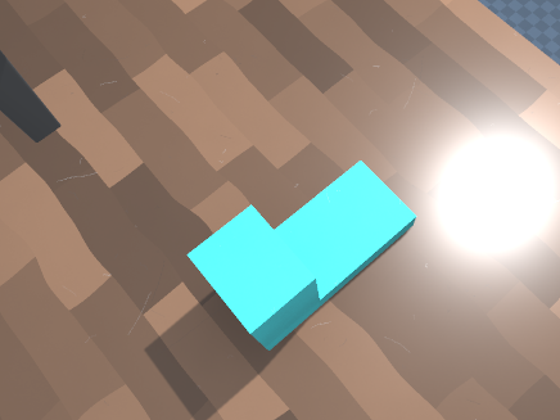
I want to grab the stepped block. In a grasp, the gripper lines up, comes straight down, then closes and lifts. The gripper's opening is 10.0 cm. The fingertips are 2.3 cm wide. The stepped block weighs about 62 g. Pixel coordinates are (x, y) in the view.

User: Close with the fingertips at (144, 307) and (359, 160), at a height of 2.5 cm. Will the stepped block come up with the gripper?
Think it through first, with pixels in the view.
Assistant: Way in: clear.
The fingers overlap it by 2.4 cm from their tips.
Width at the pads: 2.6 cm
Once gripped, the pads press on it head-on.
Weight: about 62 g
Center of mass: (288, 264), 1.9 cm horizontally from the middle of where it's gripped
The pads can hold that.
Answer: Yes.
